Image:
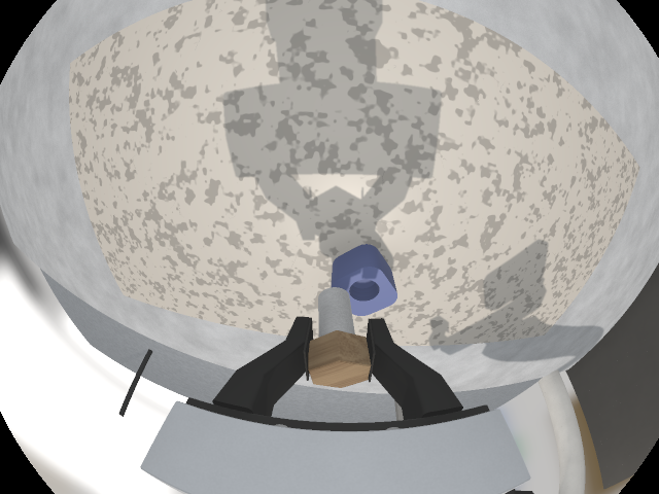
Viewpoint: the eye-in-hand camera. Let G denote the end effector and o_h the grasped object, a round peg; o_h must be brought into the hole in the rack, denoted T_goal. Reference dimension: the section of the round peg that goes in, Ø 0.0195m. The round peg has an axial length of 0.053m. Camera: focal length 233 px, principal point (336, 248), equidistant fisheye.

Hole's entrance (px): (364, 290)
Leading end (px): (333, 298)
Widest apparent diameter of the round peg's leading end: 31 px
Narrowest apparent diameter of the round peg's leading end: 21 px
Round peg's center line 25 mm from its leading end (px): (336, 331)
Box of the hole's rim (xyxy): [349, 279, 379, 301]
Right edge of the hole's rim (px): (379, 290)
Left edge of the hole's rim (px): (349, 291)
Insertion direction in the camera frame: [0.03, -0.56, 0.83]
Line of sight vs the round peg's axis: 46 degrees
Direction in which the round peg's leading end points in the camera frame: [-0.07, -0.56, 0.83]
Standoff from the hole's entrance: 9 mm
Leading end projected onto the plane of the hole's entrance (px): (334, 288)
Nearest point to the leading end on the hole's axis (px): (365, 300)
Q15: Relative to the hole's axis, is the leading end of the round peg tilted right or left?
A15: Left
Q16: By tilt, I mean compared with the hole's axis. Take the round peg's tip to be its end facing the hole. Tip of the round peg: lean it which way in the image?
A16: Right
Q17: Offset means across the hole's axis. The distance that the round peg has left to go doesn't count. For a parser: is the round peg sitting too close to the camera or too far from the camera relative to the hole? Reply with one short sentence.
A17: It is too close to the camera.
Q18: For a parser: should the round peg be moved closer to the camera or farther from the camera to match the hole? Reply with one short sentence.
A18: It should be moved farther from the camera.
